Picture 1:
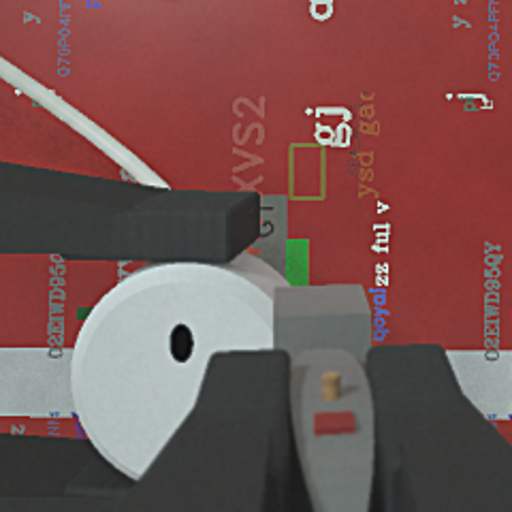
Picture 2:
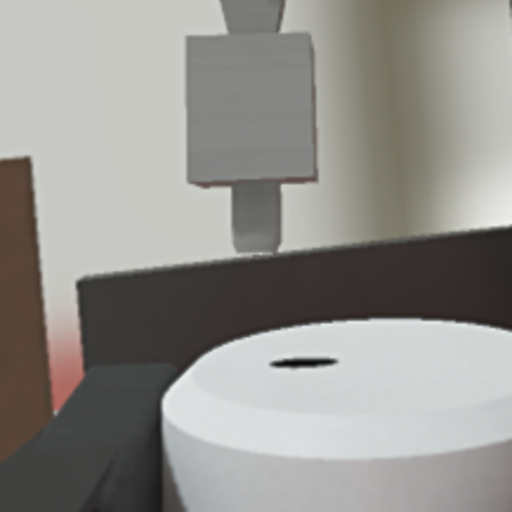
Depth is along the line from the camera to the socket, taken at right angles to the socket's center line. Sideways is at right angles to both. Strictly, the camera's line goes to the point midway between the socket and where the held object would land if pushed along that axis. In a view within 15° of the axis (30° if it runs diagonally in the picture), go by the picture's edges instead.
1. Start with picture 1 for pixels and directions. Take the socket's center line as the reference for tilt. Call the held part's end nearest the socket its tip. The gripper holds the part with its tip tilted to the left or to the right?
The tip is tilted to the left.

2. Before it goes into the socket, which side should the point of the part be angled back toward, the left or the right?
It should be angled back toward the right.

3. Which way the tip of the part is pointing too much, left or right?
It points too much to the left.

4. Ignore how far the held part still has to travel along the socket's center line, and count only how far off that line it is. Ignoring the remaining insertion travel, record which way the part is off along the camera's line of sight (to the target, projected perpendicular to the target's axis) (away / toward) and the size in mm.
Toward, 17 mm

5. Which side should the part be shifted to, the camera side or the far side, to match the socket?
The far side, 17 mm.

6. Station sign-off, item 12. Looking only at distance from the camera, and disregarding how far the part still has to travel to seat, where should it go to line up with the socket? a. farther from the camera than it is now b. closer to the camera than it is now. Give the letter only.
a

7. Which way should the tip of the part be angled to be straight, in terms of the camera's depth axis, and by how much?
Toward the camera, 6°

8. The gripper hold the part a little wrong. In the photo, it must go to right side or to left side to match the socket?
Left side

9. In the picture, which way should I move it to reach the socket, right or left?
left

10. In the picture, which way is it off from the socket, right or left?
right
